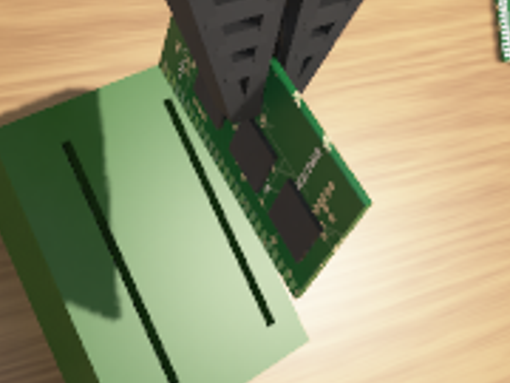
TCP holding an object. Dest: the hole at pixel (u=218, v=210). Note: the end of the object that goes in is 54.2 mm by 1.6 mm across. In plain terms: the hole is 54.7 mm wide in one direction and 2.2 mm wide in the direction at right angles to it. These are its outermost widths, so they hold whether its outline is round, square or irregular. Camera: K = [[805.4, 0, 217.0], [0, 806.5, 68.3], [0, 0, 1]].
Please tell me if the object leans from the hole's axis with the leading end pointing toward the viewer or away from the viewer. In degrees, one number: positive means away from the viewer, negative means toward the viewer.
3
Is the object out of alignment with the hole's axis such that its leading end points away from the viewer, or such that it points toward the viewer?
Away
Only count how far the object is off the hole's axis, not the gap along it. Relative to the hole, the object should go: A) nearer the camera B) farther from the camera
B
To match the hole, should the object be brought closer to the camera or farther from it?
Farther
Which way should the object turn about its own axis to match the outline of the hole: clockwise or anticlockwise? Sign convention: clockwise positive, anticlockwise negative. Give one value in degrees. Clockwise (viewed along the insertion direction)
-5
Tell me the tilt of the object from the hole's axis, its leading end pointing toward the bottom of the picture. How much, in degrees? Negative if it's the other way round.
22
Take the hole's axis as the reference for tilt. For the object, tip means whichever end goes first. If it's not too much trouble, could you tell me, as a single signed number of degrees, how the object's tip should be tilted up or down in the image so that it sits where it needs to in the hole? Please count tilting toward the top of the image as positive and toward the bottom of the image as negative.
+22°
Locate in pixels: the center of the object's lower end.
[224, 172]
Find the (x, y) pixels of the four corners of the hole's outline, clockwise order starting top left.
[162, 101], [170, 98], [275, 321], [267, 326]
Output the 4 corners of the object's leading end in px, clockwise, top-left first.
[159, 68], [166, 66], [299, 293], [292, 296]
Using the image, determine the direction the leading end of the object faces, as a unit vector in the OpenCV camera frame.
[-0.21, 0.60, 0.77]
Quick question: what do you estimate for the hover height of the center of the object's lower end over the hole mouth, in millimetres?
26.2 mm
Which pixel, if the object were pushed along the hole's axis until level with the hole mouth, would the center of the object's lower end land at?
[173, 192]
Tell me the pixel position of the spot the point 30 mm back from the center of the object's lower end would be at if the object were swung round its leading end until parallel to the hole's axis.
[303, 140]
